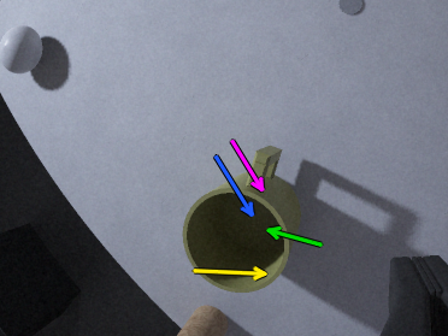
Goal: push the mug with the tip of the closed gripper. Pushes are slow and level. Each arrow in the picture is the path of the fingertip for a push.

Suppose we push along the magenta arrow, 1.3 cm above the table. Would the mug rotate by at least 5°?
Yes.
